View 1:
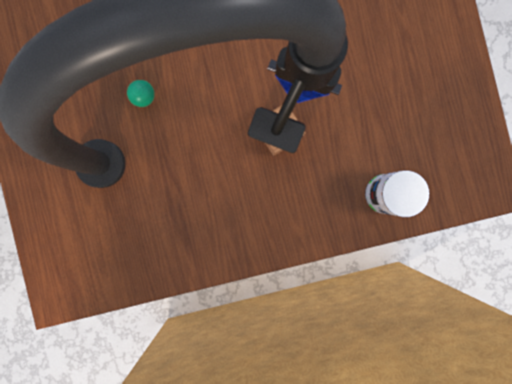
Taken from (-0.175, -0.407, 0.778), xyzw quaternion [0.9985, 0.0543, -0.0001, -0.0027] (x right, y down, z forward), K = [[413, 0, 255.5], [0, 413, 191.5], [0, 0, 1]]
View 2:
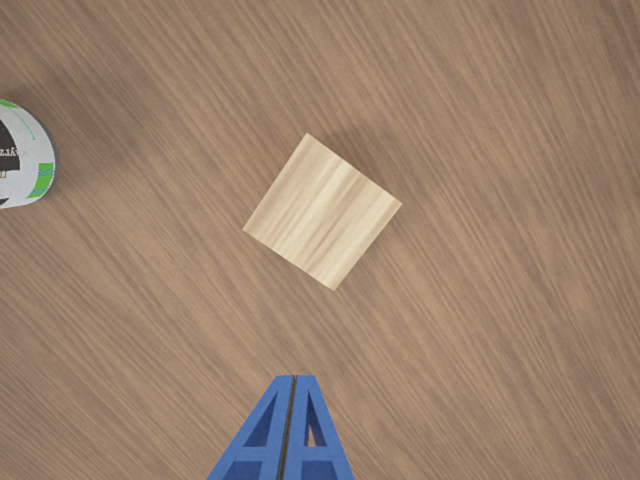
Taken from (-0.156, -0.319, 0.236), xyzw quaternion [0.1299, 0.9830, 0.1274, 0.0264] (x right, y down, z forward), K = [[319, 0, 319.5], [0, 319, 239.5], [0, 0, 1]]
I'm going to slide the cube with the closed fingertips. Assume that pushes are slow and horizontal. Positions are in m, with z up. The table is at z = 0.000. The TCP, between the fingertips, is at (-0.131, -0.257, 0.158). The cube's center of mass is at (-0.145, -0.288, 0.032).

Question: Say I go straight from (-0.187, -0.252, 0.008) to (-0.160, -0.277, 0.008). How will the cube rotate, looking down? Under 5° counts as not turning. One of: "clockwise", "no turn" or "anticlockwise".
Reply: no turn
